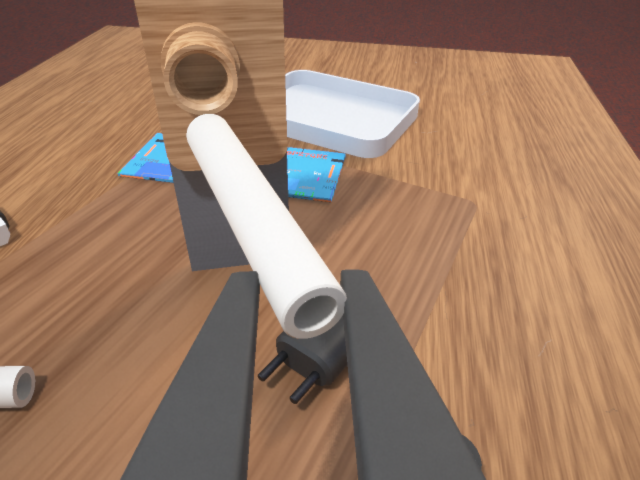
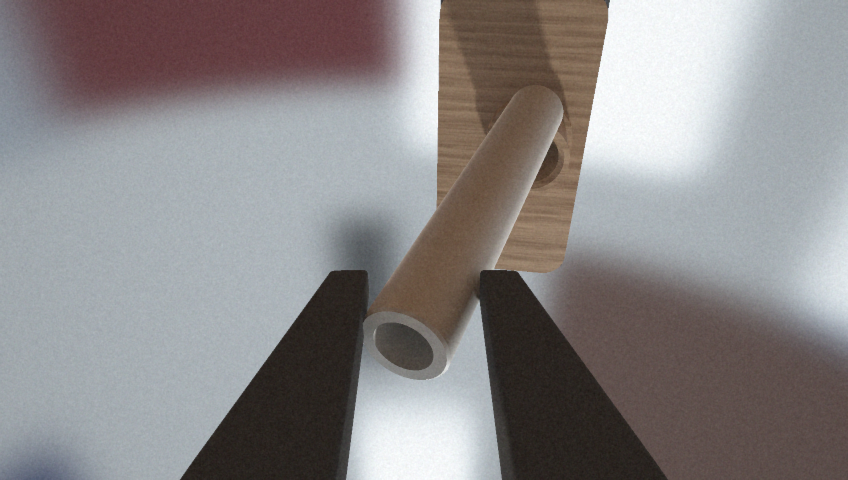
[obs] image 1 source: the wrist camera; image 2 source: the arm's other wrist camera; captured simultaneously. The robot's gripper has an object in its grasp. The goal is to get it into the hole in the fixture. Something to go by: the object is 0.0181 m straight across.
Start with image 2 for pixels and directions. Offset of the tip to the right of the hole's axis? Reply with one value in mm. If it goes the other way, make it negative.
2.6
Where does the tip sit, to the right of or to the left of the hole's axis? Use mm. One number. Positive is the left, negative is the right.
-2.6
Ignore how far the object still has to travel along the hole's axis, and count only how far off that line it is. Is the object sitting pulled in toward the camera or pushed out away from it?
Pulled in toward the camera, 20.3 mm.
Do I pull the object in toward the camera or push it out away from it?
Push it out away from the camera, 20.3 mm.
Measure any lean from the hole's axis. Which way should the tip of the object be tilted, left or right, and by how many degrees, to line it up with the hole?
Left, 13.1 degrees
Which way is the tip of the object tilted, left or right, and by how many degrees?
Right, 13.1 degrees
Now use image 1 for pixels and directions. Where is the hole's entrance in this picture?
[201, 81]
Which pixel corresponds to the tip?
[208, 134]
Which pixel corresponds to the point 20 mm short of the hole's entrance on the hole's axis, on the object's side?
[201, 102]
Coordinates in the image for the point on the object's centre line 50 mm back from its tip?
[244, 194]
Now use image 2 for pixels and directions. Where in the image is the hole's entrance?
[529, 159]
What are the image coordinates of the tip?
[535, 111]
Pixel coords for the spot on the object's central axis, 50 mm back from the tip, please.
[494, 184]
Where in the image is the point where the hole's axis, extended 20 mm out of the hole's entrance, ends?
[529, 186]
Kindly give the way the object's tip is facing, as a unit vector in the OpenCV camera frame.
[0.37, -0.56, 0.74]
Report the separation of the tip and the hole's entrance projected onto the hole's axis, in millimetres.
5.6 mm
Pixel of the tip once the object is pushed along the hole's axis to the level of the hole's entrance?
[535, 105]
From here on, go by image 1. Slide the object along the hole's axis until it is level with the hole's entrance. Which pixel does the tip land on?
[208, 128]
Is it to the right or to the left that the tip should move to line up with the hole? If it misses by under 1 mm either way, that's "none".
left
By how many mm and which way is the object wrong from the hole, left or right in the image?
2.2 mm right
